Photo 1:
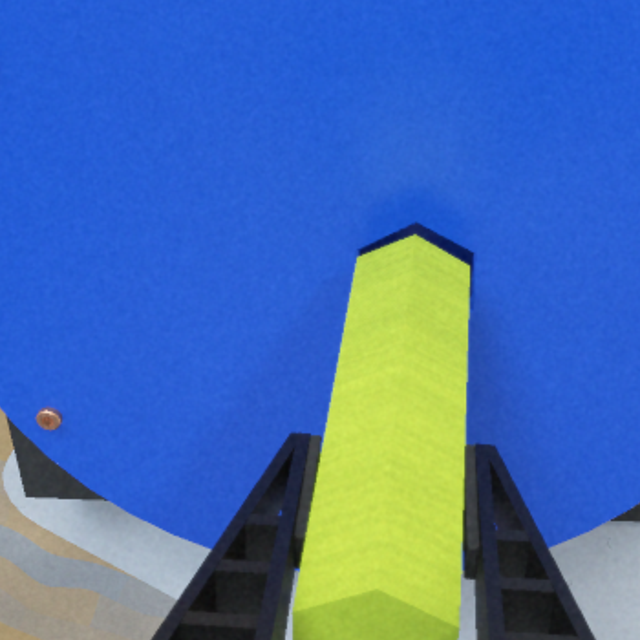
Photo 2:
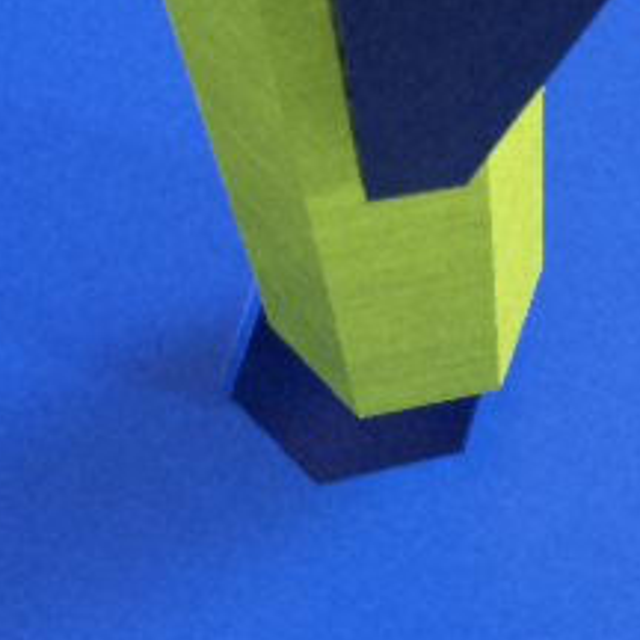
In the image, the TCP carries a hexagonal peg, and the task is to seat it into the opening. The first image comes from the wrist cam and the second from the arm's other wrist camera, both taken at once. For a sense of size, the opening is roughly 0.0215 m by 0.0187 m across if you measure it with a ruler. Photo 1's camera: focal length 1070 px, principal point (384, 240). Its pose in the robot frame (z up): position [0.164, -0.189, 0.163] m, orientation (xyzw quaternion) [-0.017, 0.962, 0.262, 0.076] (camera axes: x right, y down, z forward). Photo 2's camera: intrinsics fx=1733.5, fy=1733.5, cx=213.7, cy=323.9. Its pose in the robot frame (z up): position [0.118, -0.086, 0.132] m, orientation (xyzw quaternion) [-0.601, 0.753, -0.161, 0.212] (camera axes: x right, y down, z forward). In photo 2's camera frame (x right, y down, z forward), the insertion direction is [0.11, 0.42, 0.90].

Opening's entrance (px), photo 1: (415, 281)
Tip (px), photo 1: (411, 288)
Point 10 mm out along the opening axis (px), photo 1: (413, 316)
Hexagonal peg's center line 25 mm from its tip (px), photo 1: (400, 396)
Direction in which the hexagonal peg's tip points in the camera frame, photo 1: [0.08, -0.55, 0.83]
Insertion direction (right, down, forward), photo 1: [0.06, -0.51, 0.86]
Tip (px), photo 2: (404, 295)
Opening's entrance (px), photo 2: (358, 354)
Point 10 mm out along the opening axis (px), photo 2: (354, 297)
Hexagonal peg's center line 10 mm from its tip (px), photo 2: (394, 229)
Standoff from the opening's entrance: 7.8 mm
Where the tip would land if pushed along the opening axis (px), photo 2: (405, 339)
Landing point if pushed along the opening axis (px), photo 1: (413, 261)
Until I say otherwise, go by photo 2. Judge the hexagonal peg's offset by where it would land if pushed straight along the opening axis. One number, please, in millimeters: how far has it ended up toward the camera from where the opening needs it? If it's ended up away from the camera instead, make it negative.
-1.0 mm
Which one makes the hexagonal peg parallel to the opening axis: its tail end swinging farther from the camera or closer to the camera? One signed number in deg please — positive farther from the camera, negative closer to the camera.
-1
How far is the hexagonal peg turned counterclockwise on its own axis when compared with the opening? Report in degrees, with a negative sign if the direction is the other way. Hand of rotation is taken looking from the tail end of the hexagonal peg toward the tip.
-3
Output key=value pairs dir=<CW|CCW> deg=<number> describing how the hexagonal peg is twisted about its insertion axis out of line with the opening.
dir=CW deg=3
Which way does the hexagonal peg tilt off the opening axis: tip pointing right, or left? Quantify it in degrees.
3° right
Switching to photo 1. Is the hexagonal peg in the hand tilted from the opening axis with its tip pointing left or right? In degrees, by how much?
1° right
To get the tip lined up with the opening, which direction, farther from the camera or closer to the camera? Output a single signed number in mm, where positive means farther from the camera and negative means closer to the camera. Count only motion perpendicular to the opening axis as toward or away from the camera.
+3.7
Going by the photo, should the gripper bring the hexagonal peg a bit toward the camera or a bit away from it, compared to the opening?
A bit away from the camera, 3.7 mm.
